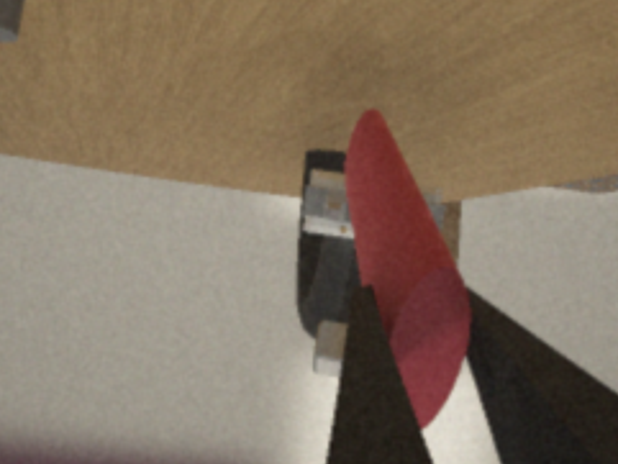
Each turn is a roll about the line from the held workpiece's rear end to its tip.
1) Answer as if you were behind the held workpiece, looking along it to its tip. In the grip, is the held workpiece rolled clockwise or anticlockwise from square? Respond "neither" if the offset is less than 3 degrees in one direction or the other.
Clockwise
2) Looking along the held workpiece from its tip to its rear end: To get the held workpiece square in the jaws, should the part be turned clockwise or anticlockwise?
Clockwise
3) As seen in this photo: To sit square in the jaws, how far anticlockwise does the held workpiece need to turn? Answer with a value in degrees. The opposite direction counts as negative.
+6
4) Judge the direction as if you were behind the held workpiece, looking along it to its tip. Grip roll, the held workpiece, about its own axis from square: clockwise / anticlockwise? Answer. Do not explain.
Clockwise
